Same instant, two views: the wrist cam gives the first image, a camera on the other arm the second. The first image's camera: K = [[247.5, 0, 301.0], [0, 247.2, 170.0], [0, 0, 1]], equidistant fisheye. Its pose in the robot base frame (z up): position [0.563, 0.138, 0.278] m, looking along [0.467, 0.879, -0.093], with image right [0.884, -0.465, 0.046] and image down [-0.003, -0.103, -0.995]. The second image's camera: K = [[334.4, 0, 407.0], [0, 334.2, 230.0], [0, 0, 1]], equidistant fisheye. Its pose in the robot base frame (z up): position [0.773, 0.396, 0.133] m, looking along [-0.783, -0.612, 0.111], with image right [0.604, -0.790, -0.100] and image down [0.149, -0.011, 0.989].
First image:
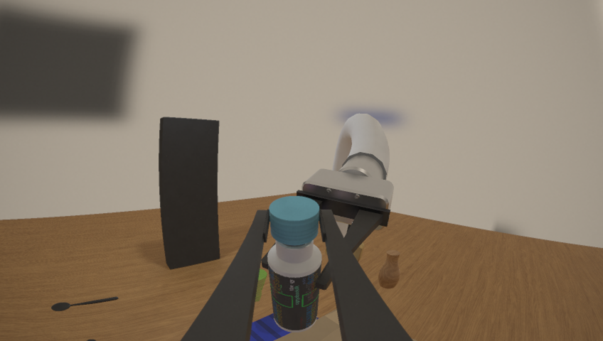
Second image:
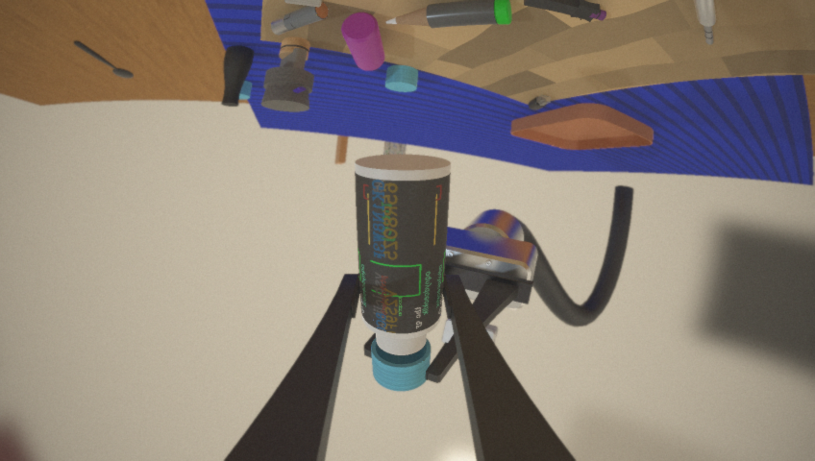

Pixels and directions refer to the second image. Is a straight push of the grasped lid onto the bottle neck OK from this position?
Yes. It's lined up and straight, so guide it straight on.
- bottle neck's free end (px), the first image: (294, 237)
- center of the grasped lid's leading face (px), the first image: (294, 231)
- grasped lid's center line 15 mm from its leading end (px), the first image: (294, 213)
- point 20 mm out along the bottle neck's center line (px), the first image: (294, 213)
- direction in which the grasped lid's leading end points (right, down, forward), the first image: [-0.01, 0.93, 0.36]
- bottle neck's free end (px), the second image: (401, 339)
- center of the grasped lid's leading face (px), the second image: (401, 346)
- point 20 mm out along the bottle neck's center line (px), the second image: (401, 364)
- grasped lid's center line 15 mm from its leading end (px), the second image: (401, 365)
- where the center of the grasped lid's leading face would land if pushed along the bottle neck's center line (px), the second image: (401, 339)
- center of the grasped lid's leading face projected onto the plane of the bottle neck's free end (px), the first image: (294, 237)
